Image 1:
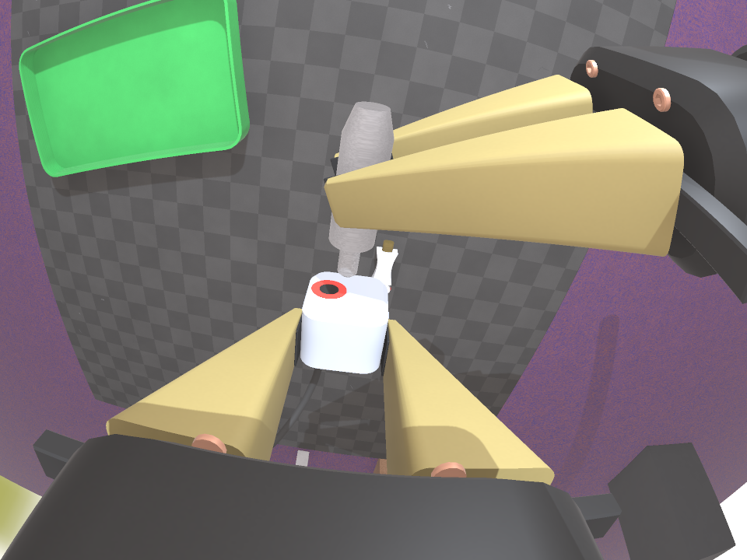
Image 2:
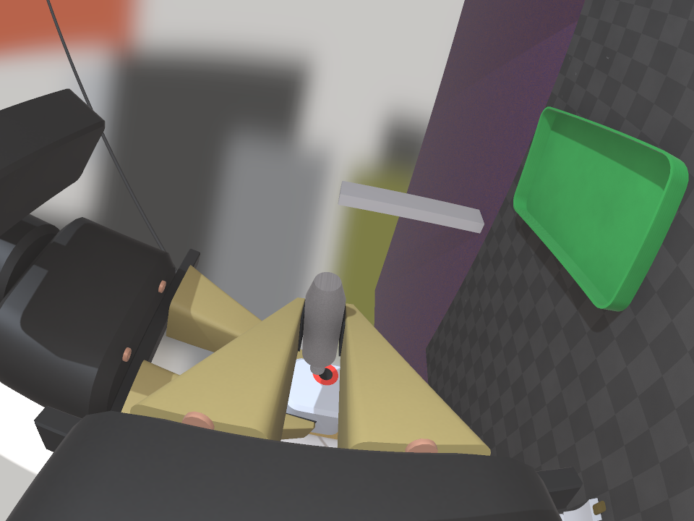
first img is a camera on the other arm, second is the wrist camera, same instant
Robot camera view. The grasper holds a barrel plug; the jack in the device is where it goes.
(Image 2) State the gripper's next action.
Tilt the barrel plug's rear end 8° right and 3° away from the camera, pivoting on its leading end. Move the barrel plug 3.5 mm right and 5.7 mm away from the camera. Then slide it straight in.
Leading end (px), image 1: (346, 272)
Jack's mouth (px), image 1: (329, 289)
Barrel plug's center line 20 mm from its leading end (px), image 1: (356, 209)
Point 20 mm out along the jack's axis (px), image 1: (335, 227)
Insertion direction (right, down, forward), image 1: [-0.14, 0.86, 0.49]
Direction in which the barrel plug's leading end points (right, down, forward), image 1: [-0.16, 0.78, 0.61]
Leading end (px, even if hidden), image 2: (317, 369)
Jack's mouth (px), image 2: (325, 373)
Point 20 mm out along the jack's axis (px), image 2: (337, 345)
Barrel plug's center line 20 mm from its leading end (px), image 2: (321, 338)
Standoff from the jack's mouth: 8.8 mm
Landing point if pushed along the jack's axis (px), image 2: (312, 381)
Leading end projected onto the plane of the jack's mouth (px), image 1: (343, 299)
